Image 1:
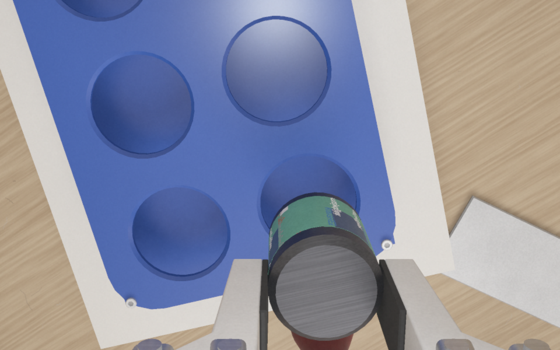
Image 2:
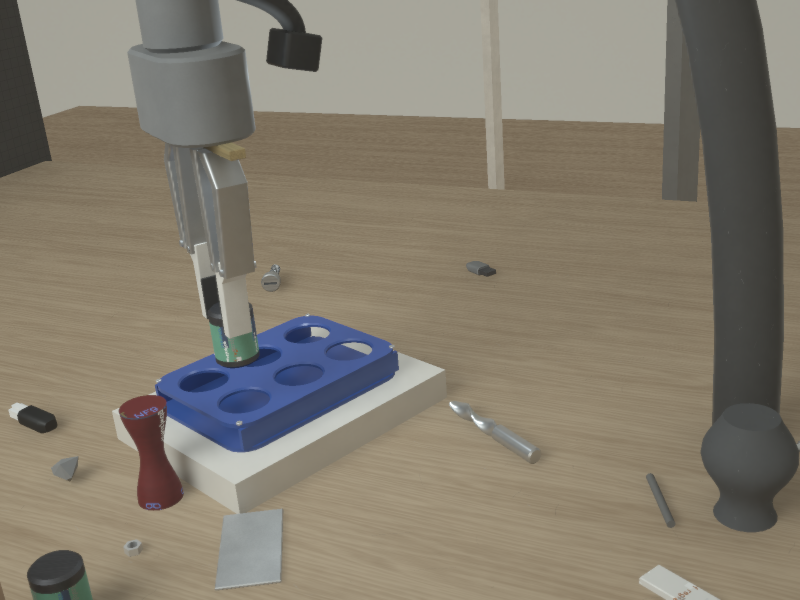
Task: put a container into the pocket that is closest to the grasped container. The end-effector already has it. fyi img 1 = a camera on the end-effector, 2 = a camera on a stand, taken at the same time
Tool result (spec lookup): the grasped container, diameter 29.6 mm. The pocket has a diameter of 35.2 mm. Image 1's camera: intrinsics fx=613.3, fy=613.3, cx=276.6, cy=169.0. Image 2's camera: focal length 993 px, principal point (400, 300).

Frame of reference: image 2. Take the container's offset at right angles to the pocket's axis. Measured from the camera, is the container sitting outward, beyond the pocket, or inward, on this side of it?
Inward
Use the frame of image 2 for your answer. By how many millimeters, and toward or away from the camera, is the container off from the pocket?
1 mm toward the camera.
